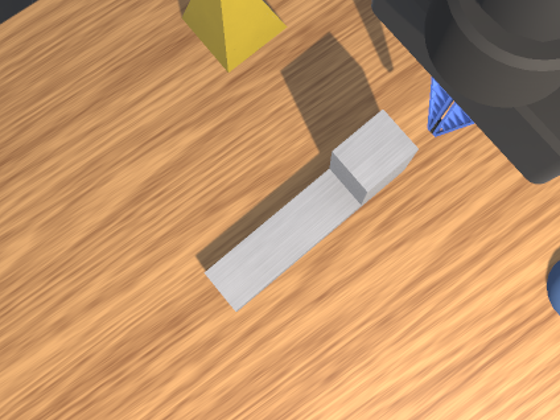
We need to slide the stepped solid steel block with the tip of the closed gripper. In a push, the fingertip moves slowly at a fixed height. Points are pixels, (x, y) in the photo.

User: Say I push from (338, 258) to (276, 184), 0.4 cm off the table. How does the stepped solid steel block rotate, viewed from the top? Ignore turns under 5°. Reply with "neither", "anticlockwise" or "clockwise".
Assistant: clockwise
